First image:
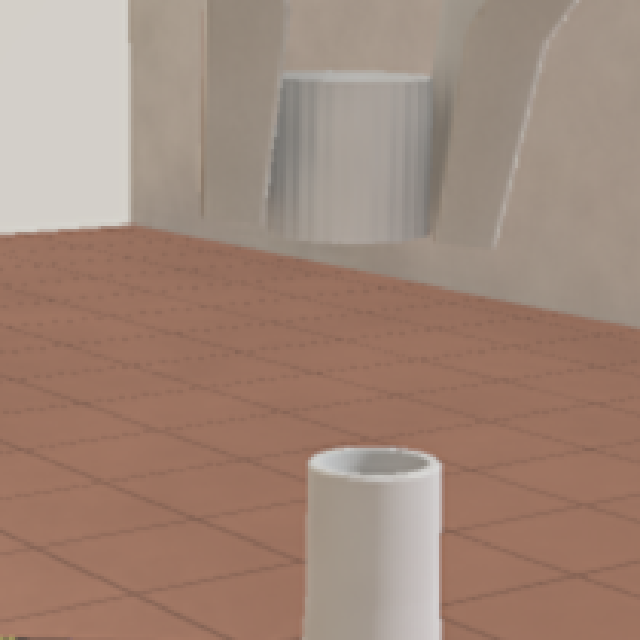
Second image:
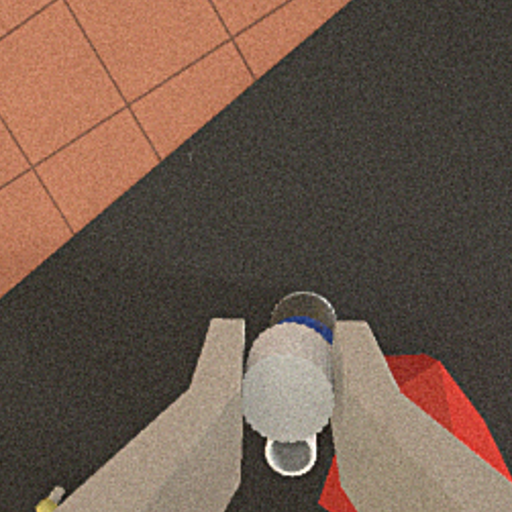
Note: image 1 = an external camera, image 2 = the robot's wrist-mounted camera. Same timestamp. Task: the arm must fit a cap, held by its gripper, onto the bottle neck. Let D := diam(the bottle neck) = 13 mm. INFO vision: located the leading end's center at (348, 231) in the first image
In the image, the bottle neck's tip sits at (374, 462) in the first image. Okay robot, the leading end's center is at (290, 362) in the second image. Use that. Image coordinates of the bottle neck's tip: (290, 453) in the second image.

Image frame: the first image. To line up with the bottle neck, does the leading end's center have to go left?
no
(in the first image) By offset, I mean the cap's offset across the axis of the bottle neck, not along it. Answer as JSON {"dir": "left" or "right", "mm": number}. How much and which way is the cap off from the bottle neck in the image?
{"dir": "left", "mm": 3}
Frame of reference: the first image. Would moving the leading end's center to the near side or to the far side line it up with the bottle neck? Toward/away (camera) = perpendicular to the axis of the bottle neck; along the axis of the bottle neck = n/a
near side
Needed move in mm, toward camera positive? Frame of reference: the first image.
32 mm
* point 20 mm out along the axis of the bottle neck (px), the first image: (377, 258)
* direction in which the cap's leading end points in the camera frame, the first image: [-0.02, 0.98, 0.18]
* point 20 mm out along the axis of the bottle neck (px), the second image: (285, 501)
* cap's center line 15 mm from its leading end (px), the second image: (286, 394)
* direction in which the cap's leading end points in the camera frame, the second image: [0.13, -0.21, 0.97]
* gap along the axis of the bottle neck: 18 mm
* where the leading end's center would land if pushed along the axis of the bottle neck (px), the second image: (295, 333)
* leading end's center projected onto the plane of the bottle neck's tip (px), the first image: (345, 394)
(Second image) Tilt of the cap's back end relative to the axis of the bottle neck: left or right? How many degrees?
0°
